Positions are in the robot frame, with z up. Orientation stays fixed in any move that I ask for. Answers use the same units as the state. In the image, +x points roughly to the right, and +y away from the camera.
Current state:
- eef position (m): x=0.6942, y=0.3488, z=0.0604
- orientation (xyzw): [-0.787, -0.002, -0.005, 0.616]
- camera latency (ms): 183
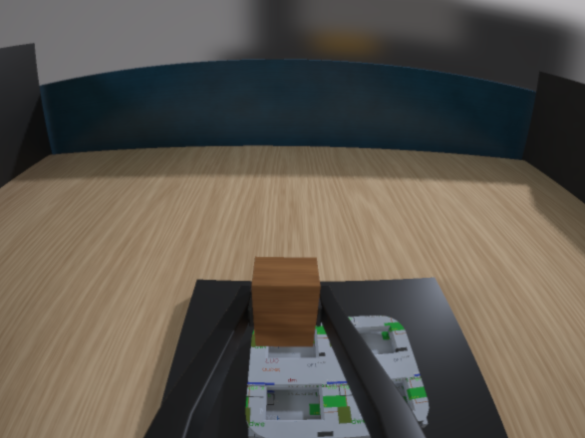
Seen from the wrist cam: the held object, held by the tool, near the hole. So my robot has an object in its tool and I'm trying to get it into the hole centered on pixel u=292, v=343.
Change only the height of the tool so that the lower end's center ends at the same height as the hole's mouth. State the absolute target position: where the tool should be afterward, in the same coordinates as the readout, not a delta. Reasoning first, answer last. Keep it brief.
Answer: Now at x=0.6942, y=0.3488, z=0.0604
Move by x=0.0000, y=0.0000, z=-0.0338
x: 0.6942 + 0.0000 = 0.6942
y: 0.3488 + 0.0000 = 0.3488
z: 0.0604 - 0.0338 = 0.0266
Answer: x=0.6942, y=0.3488, z=0.0266
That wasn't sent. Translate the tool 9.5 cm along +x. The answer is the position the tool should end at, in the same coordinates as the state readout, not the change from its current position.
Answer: x=0.7892, y=0.3488, z=0.0604
